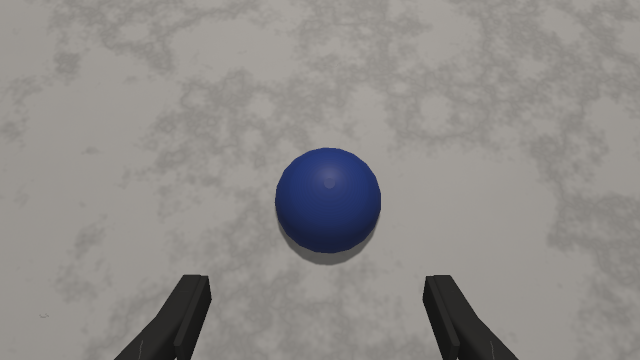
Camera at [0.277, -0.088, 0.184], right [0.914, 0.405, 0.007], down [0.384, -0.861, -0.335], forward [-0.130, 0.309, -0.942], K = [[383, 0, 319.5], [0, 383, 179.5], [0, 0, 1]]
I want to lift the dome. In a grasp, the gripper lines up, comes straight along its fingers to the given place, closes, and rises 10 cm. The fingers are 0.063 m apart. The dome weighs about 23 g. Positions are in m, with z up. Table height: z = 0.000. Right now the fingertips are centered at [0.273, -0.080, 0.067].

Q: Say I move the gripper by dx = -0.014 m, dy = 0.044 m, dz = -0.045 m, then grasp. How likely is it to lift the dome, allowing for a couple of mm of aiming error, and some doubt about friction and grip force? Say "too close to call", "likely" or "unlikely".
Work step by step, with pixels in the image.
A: Open fingertips: [258, 187] and [399, 187]
Their height above the table: 0.022 m
Way in: clear.
The fingers overlap it by 0.008 m from their tips.
They meet a corner or a slope.
That's too steep for friction to hold.
Answer: unlikely

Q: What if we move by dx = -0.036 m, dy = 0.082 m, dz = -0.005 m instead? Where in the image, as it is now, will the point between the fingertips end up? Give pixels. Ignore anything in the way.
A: [320, 47]

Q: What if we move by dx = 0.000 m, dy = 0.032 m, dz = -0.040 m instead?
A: [348, 222]

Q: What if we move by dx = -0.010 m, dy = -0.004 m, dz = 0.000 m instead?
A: [279, 286]

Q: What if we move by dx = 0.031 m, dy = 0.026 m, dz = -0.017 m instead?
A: [429, 258]

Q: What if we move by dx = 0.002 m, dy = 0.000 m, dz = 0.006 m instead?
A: [324, 288]

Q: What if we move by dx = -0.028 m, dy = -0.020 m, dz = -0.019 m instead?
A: [216, 312]

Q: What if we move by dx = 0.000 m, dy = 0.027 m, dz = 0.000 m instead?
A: [352, 207]

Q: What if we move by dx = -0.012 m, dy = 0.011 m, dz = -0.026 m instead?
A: [301, 250]
